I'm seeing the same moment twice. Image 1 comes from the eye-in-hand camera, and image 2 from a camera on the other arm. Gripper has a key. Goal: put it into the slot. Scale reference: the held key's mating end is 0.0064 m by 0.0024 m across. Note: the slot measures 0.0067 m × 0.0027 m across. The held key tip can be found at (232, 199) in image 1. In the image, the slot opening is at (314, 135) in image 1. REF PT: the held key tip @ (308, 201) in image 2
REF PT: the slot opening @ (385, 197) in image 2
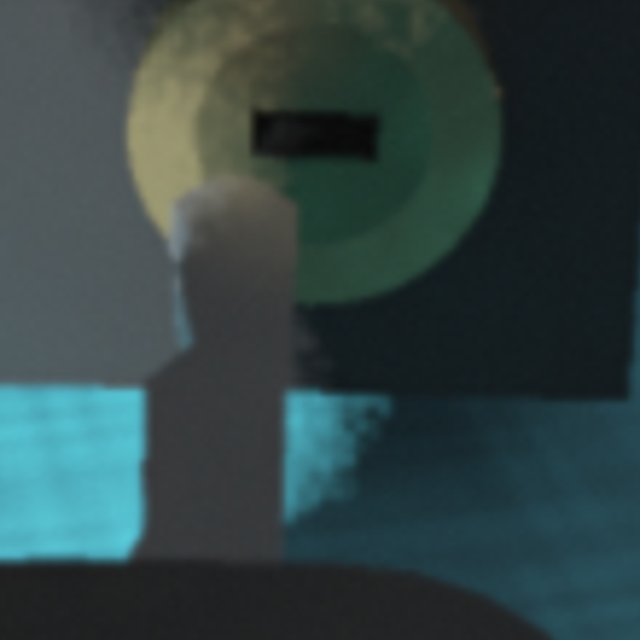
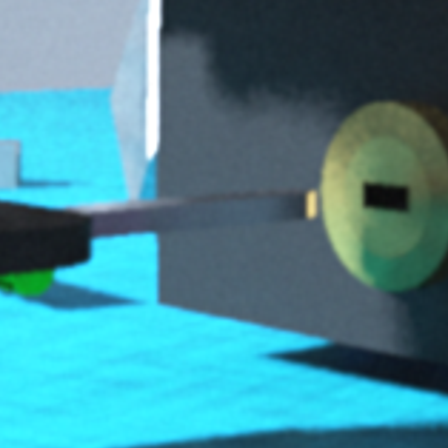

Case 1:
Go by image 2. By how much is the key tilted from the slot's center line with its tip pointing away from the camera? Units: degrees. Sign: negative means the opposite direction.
0
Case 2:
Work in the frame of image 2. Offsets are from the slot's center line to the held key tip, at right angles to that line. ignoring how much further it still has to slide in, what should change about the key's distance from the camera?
make it closer
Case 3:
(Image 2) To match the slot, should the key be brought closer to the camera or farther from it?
Closer
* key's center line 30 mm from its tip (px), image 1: (193, 567)
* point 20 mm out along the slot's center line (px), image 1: (308, 327)
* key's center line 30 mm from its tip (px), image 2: (60, 223)
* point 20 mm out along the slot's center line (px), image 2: (235, 210)
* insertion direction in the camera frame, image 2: [0.59, -0.04, 0.81]
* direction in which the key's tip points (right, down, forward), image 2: [0.59, -0.04, 0.81]
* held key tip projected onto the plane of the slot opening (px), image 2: (359, 197)
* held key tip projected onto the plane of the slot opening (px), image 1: (239, 138)
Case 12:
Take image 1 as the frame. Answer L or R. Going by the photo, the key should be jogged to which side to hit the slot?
R
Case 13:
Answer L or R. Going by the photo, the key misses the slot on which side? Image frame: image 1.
L
